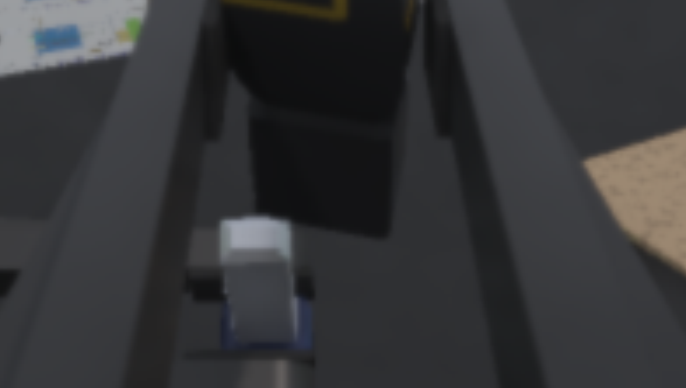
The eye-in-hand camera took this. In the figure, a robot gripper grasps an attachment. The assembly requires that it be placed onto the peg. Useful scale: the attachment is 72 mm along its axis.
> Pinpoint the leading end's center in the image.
(331, 182)
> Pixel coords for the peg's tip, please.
(254, 237)
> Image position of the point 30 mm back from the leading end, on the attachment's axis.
(328, 6)
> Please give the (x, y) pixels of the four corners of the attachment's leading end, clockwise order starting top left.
(276, 125), (407, 148), (388, 243), (252, 217)
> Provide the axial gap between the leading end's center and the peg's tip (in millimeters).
17 mm
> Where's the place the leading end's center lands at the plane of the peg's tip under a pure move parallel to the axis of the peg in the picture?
(331, 234)
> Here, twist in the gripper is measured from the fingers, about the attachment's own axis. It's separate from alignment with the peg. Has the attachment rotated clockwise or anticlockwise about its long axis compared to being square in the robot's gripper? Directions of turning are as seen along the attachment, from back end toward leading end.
clockwise
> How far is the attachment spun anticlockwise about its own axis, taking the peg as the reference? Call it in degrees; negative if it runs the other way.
-13
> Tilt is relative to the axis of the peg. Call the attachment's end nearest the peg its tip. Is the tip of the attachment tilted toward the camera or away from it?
toward
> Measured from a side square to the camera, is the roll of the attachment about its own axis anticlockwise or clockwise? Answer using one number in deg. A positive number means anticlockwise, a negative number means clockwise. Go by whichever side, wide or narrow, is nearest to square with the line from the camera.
-12
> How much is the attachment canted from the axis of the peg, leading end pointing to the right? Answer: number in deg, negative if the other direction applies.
-1
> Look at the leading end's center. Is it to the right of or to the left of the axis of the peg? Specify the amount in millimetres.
right, 9 mm
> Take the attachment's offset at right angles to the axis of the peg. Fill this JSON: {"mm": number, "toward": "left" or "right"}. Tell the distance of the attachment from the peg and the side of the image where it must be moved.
{"mm": 9, "toward": "left"}
